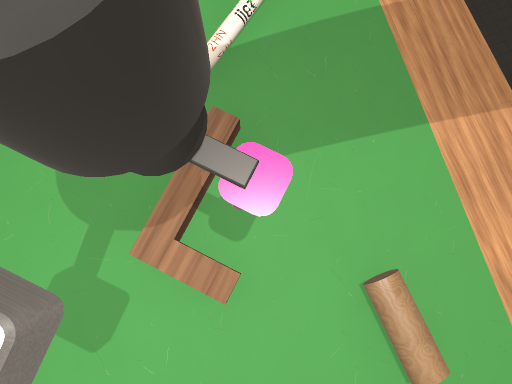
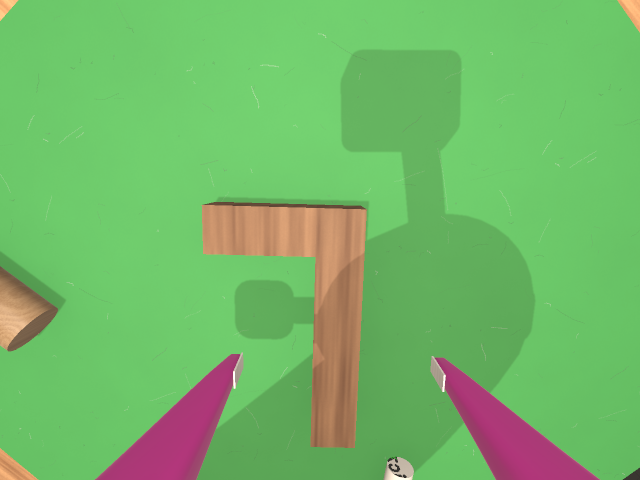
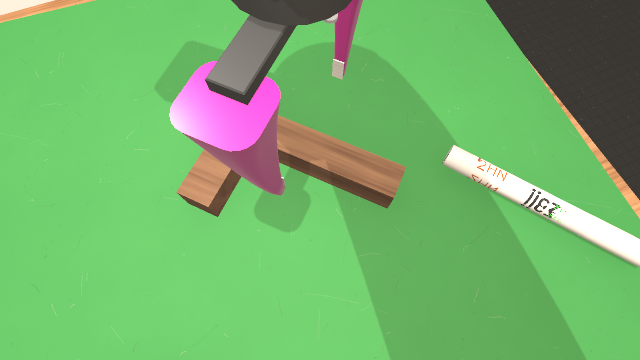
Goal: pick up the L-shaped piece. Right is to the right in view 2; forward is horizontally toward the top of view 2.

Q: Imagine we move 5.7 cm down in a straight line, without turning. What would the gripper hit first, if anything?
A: The table
